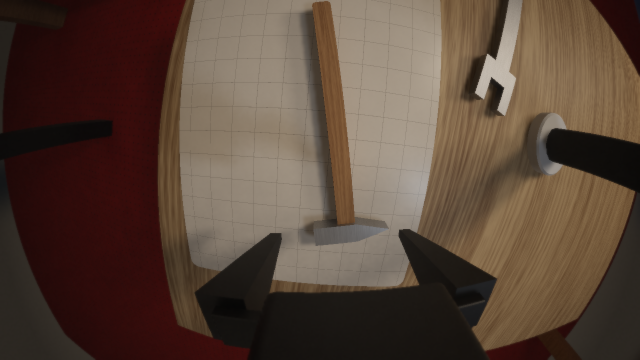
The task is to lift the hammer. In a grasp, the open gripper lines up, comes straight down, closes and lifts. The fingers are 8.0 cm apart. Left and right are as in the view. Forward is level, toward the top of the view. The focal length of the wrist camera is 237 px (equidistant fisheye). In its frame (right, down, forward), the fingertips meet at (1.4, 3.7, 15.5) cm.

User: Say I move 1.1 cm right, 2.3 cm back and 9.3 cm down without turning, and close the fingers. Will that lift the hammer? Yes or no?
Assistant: Yes

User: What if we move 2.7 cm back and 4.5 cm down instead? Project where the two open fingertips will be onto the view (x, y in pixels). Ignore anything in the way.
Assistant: (291, 239) and (380, 236)

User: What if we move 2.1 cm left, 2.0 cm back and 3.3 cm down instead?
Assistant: (265, 237) and (360, 236)

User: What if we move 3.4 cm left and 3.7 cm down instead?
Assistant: (249, 214) and (345, 213)

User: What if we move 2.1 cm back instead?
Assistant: (283, 261) and (394, 258)

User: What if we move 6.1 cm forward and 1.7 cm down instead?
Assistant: (281, 142) and (399, 140)

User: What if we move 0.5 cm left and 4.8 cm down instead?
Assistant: (285, 209) and (377, 207)

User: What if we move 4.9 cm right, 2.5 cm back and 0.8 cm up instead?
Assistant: (353, 272) and (455, 261)

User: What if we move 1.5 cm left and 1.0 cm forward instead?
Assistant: (259, 222) and (379, 220)
